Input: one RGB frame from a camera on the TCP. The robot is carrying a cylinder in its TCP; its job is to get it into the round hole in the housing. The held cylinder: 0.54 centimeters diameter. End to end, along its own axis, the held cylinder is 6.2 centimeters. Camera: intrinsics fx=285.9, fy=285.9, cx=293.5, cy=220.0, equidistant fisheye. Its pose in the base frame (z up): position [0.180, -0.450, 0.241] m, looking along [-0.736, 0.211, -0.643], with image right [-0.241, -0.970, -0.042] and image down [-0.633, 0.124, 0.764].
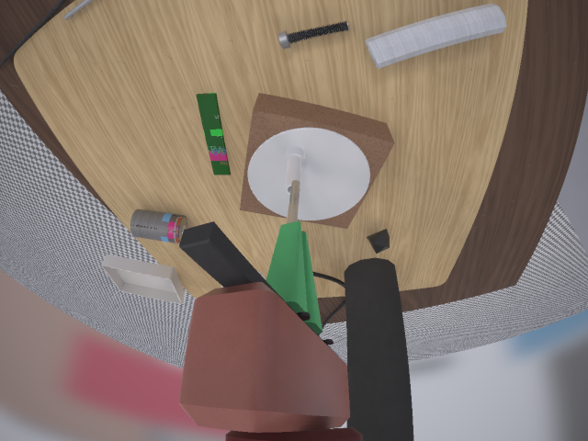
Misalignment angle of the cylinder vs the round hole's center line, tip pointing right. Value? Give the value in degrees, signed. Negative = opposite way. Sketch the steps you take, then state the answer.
Tip at (296, 183)
30 mm back along its center line: (292, 220)
If it were straight, that would be at (293, 222)
The difference has a component of 1.9 px left
At about 1.92 px/mm, that's 1.9 / 1.92 = 1.0 mm
Its tail end leans asin(1.0 / 30) = 2° that way, so its tip points right
=> 2
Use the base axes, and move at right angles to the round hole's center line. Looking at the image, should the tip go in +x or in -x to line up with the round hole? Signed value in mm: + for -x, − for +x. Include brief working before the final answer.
Move right ≈ -1.9 mm, along [-0.28, -0.96, 0.00]
Move away from the camera ≈ 11.5 mm, along [-0.96, 0.28, 0.00]
x: -1.9 × -0.28 + 11.5 × -0.96 = -10.5 mm
=> 10.5
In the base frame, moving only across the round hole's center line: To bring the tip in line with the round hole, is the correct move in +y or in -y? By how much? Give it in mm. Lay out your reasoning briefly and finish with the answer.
Move right ≈ -1.9 mm, along [-0.28, -0.96, 0.00]
Move away from the camera ≈ 11.5 mm, along [-0.96, 0.28, 0.00]
y: -1.9 × -0.96 + 11.5 × 0.28 = 5.0 mm
=> +y, 5.0 mm
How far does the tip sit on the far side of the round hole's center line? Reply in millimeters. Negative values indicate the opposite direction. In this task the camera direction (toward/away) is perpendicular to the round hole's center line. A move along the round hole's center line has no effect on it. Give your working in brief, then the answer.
Tip at (296, 183), round hole at (292, 189)
Gap along the axis ≈ 6.3 mm
Pushed straight in, it lands at (296, 176)
Its miss has a component of 13.6 px towards the camera
Scale that way ≈ 1.18 px/mm
Offset = 13.6 / 1.18 = 11.5 mm
=> -11.5
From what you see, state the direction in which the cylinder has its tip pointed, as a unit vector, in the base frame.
[-0.06, -0.02, -1.00]
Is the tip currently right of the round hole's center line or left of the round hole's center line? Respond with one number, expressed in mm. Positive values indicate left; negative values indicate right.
-1.9
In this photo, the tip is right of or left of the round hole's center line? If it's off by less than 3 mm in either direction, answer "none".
none
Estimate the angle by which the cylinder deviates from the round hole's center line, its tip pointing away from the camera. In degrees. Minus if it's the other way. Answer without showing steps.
3
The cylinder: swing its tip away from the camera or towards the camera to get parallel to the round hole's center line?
Towards
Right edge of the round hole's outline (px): (297, 190)
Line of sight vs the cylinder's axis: 40°
